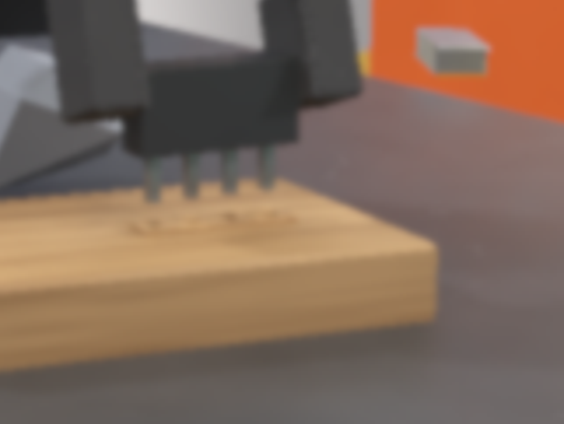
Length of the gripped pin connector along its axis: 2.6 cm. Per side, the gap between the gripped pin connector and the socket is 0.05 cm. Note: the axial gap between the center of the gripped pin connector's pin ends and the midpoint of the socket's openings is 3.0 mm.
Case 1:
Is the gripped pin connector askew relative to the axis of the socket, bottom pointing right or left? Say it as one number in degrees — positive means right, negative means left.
1.5

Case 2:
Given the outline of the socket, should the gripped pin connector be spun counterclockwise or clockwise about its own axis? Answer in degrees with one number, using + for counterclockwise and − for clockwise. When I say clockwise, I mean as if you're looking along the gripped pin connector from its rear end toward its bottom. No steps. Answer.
0.0
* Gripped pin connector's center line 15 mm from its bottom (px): x=210, y=117
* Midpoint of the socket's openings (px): x=213, y=217
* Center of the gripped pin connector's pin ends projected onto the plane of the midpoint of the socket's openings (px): x=209, y=211

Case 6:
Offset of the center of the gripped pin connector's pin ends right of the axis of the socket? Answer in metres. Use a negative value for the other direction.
-0.0007
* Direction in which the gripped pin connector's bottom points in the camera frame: [0.02, 0.99, 0.14]

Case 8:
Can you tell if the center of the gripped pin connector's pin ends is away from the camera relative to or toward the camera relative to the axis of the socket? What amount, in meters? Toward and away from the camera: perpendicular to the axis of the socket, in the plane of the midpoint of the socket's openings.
Can't tell exactly from this view: probably between 0.0050 m toward and 0.0070 m away. I'd look again from closer, or from another side.
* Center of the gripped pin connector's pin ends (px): x=210, y=195
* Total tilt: 1.5 deg
